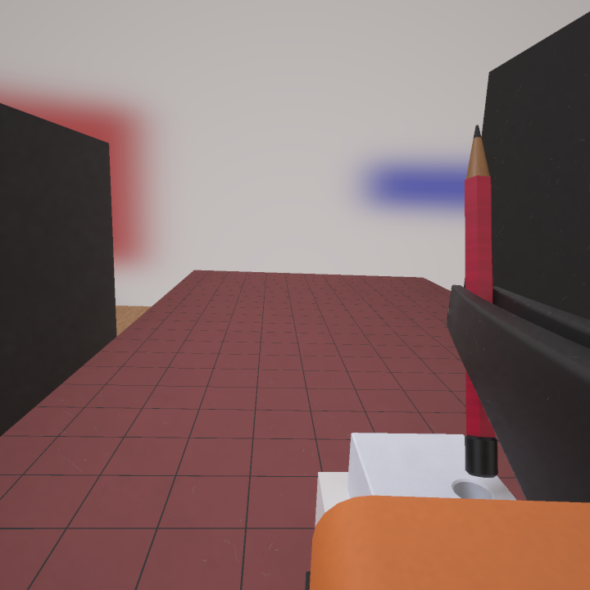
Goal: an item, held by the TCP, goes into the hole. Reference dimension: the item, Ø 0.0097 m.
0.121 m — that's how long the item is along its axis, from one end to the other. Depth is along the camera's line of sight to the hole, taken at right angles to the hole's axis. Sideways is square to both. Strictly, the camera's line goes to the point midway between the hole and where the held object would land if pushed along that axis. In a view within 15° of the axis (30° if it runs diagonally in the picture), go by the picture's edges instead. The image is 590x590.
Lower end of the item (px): (481,475)
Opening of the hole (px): (472,490)
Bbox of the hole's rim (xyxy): [453, 480, 491, 502]
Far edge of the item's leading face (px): (482,473)
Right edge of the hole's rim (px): (491,496)
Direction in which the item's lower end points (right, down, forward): [-0.06, 0.98, -0.18]
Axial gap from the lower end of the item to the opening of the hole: 8.2 mm
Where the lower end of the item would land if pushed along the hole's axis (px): (478,498)
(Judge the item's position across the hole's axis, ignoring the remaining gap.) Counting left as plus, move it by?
1.9 mm
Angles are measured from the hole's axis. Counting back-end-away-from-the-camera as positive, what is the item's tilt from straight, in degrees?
20 degrees
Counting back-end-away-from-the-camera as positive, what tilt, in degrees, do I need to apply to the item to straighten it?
-20 degrees
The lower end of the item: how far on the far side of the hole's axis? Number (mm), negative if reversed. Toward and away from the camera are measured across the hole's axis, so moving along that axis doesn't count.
-3.3
